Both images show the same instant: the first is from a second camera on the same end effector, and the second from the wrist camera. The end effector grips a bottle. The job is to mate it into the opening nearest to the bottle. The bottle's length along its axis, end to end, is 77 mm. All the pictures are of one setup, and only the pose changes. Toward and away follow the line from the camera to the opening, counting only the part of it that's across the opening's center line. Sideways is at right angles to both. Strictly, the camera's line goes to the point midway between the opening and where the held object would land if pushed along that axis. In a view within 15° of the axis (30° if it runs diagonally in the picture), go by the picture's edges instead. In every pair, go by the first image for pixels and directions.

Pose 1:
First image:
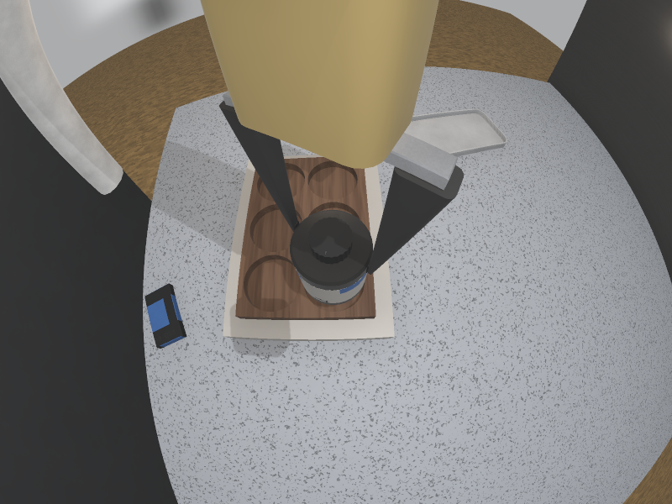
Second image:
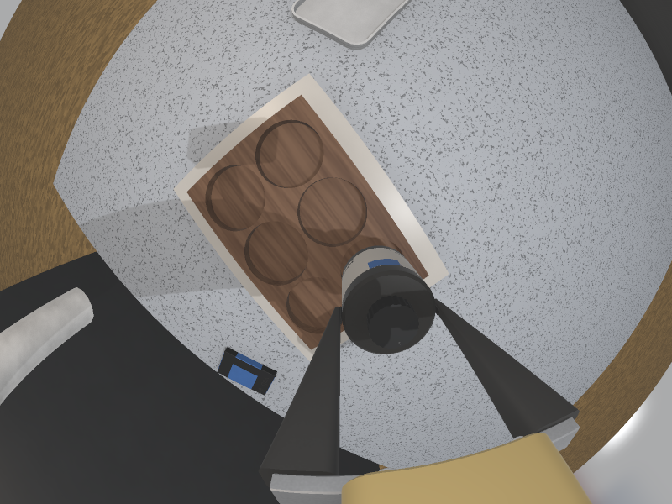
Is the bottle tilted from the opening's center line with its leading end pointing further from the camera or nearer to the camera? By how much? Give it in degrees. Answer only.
0 deg
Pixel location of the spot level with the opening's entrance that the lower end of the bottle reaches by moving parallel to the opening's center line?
[334, 281]

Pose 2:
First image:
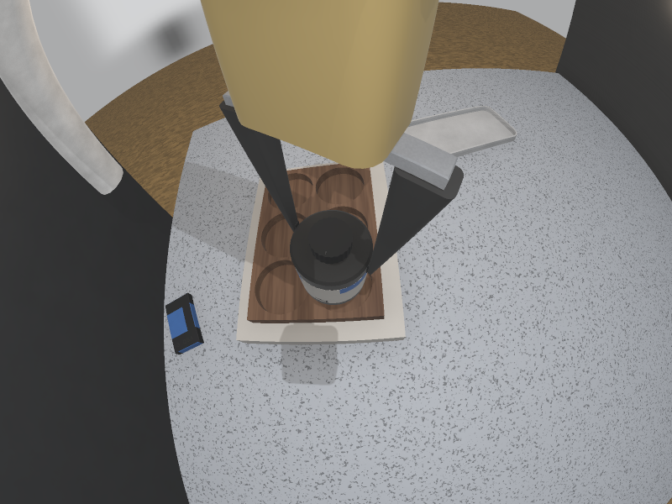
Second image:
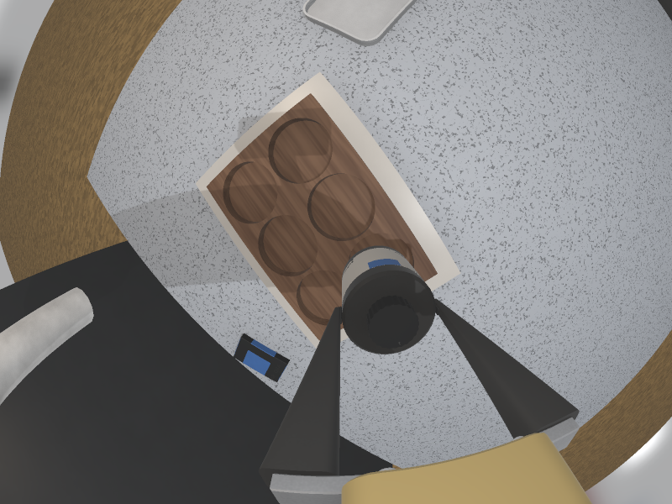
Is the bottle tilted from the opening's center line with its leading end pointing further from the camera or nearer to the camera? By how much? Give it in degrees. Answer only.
further, 6 deg
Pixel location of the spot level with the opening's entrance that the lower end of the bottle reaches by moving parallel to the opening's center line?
[337, 284]

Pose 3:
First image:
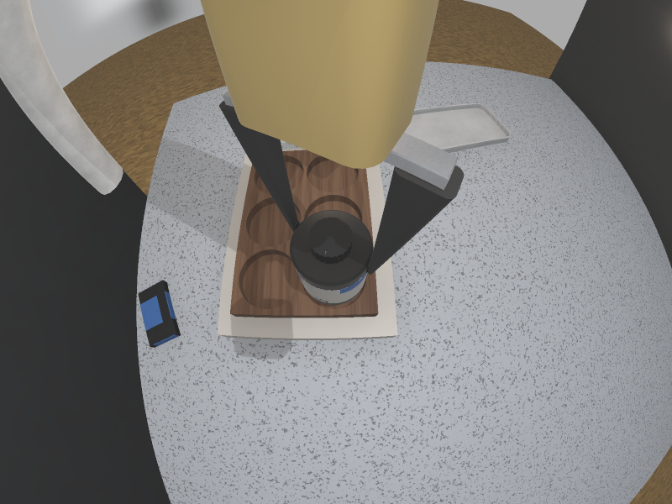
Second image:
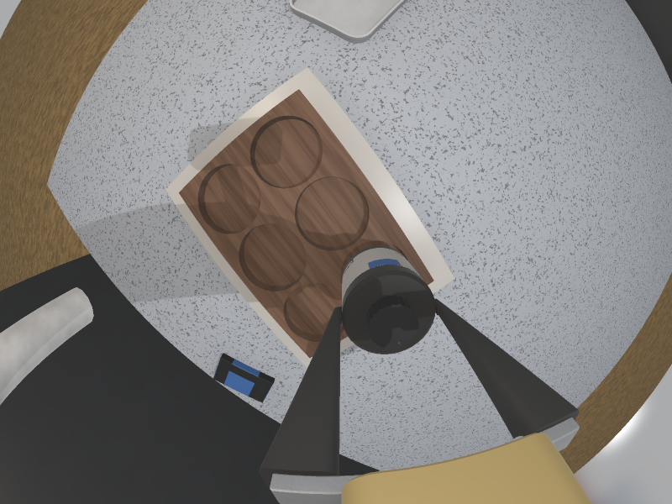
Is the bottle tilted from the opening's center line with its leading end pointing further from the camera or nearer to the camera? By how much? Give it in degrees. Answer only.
0 deg
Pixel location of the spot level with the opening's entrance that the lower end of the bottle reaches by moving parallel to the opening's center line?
[333, 277]
